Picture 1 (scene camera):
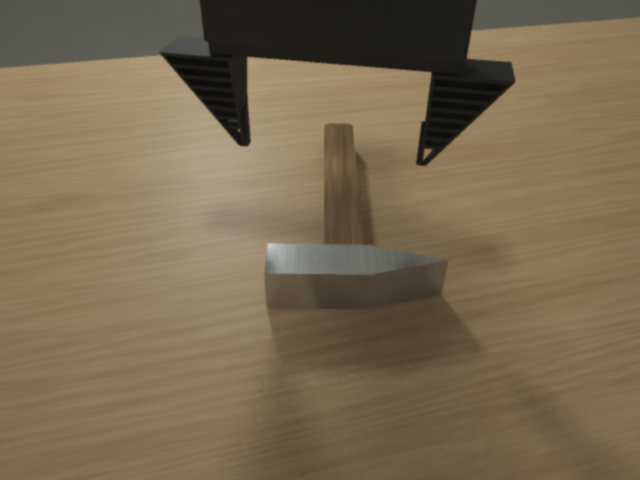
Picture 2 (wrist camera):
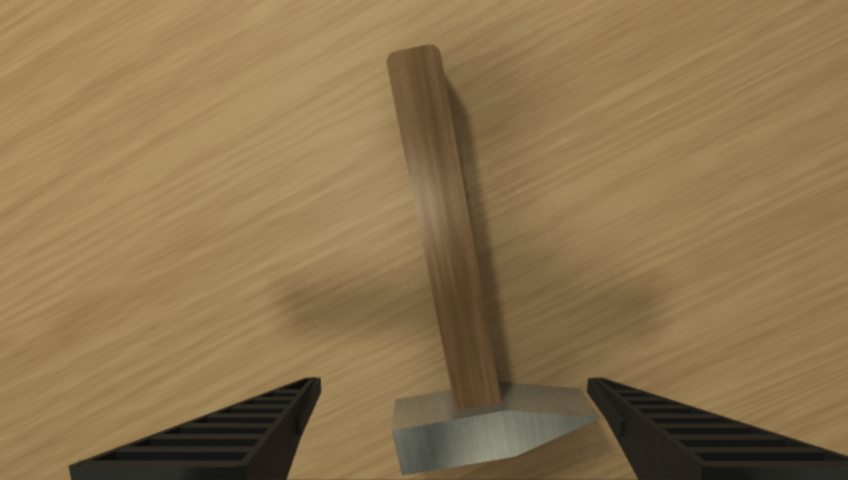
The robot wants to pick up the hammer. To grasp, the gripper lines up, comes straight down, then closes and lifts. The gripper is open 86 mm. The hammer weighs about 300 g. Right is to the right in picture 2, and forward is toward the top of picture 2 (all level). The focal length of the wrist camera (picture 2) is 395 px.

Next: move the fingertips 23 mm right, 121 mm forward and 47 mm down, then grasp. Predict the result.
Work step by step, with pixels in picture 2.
Open fingertips: (398, 29) and (621, 29)
Their height above the table: 6 mm
Way in: clear.
Between the pads: nothing. They close 6 mm to the side of it.
Answer: The fingers miss it, and close on air.

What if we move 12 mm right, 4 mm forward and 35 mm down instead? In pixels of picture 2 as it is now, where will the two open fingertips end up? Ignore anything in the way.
(372, 329) and (581, 329)

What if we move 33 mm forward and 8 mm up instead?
(308, 297) and (607, 297)
